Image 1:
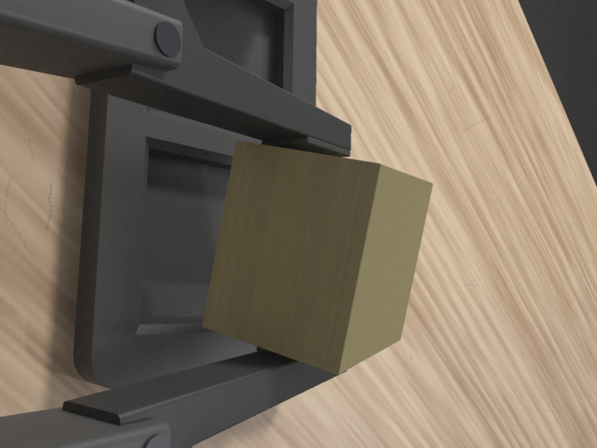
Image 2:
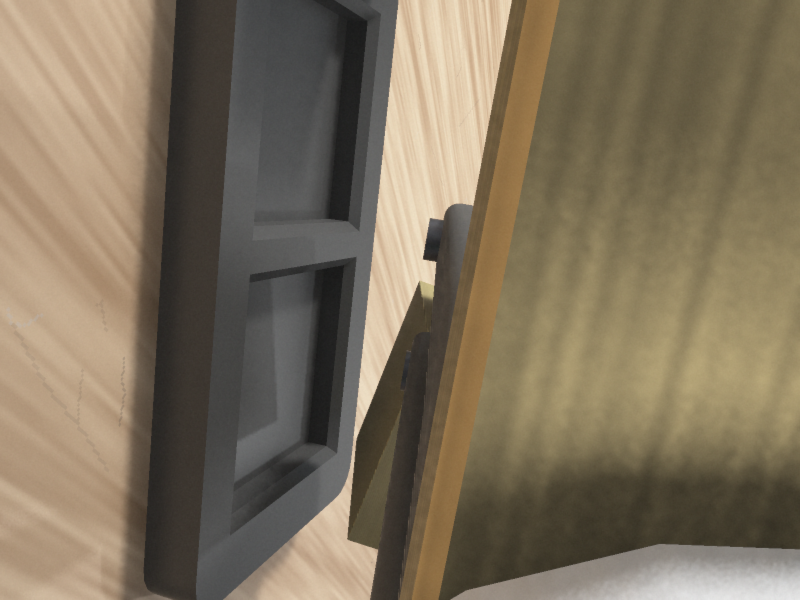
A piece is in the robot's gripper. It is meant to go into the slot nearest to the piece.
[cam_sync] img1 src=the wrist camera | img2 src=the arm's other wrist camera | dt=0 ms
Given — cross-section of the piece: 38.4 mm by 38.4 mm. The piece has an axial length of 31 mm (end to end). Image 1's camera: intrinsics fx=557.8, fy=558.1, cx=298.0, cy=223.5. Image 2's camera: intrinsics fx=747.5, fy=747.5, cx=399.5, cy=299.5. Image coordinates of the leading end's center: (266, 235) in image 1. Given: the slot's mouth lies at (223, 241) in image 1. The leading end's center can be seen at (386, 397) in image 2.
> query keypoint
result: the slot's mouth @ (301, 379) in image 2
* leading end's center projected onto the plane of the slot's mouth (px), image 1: (221, 240)
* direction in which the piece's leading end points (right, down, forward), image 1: [-0.87, -0.20, 0.45]

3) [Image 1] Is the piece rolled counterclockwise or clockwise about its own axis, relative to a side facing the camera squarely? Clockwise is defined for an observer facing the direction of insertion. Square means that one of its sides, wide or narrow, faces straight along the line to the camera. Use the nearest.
counterclockwise

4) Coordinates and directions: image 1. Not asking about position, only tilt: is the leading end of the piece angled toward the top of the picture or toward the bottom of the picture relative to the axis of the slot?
up
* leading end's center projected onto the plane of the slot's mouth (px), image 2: (299, 379)
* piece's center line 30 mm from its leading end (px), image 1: (388, 265)
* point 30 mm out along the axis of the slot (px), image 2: (446, 409)
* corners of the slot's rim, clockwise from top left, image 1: (152, 146), (286, 174), (283, 322), (143, 325)
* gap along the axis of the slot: 18.2 mm
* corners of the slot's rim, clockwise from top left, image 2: (255, 285), (352, 266), (334, 448), (236, 520)
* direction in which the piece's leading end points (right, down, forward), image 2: [-0.93, -0.34, -0.11]

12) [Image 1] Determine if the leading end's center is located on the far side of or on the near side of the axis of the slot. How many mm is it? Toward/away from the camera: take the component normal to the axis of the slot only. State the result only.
near side, 0.5 mm

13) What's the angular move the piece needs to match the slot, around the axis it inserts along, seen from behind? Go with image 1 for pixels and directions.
3 degrees clockwise

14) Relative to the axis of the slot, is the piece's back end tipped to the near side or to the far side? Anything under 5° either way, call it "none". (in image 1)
far side

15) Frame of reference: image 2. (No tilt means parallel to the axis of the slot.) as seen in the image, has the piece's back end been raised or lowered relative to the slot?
it's been lowered.

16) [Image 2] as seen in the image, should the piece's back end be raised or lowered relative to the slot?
it should be raised.
